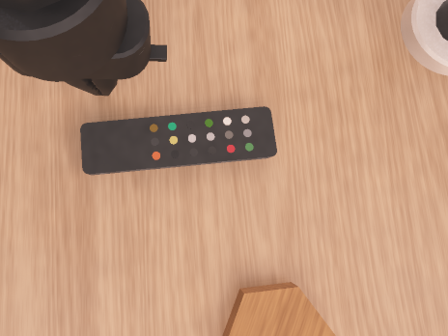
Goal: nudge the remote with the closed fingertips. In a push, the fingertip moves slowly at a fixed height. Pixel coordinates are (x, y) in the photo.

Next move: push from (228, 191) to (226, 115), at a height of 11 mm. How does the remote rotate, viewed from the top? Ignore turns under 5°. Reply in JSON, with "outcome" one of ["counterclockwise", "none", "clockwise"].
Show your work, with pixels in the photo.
In the photo, it goes mostly up.
The center of mass is at (177, 141).
The push's line passes right of the center of mass.
Pushing up, right of the center of mass, turns it counterclockwise.
Answer: {"outcome": "counterclockwise"}
